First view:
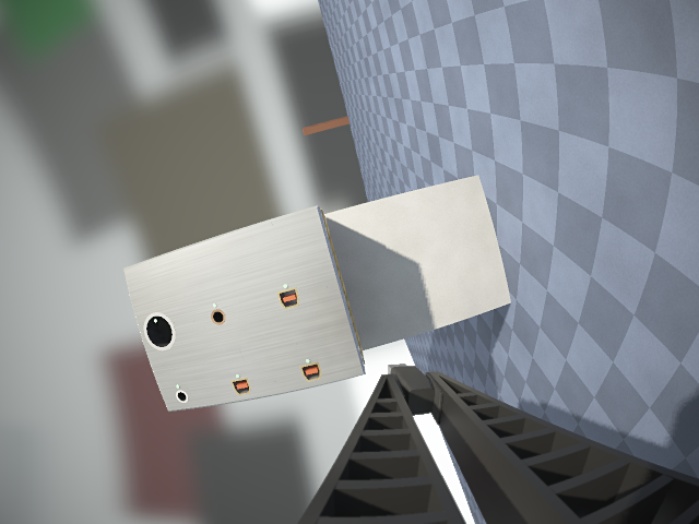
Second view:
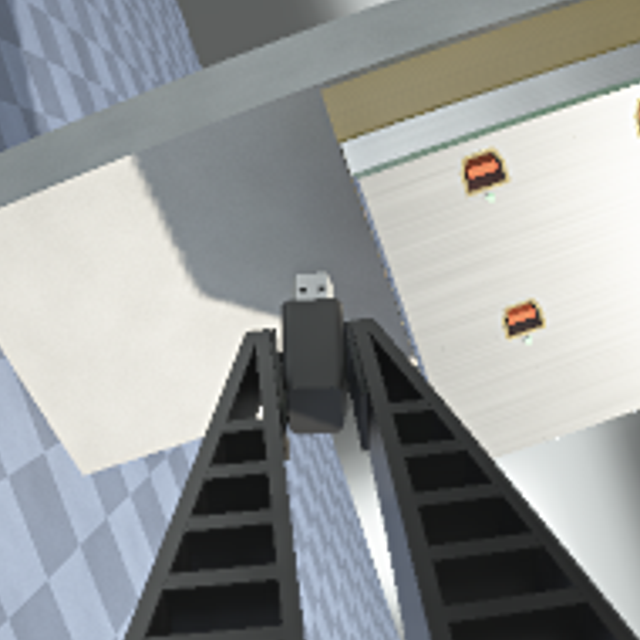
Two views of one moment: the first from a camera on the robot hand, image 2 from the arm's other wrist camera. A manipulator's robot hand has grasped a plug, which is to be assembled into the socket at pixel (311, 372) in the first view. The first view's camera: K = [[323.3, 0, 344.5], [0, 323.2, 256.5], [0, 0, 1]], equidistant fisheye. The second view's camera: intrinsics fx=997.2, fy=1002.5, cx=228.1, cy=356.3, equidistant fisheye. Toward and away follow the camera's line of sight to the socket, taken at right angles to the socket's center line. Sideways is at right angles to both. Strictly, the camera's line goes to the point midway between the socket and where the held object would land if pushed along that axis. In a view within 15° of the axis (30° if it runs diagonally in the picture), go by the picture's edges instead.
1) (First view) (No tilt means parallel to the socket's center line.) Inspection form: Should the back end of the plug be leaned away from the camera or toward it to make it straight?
The back end should be leaned 2° away from the camera.

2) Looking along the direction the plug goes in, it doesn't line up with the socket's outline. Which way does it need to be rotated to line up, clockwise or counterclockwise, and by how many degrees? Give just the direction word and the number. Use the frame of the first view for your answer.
counterclockwise 16

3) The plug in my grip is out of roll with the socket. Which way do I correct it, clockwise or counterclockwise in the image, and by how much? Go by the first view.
Counterclockwise, by 16°.

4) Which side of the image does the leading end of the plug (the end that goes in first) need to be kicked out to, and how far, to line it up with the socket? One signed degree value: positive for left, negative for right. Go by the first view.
-5°

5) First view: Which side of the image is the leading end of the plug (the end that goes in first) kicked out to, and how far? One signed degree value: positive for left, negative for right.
5°

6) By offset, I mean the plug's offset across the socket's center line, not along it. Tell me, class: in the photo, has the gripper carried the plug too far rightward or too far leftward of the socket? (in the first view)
It has carried it too far rightward.

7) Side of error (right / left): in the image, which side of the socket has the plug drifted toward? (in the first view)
Right

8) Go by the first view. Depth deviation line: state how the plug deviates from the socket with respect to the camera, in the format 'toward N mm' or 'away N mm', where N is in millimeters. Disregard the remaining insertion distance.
toward 7.5 mm

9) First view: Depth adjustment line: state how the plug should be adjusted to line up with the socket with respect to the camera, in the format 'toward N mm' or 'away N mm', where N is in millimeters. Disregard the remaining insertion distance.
away 7.5 mm

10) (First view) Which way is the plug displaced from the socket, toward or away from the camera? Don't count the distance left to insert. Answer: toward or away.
toward
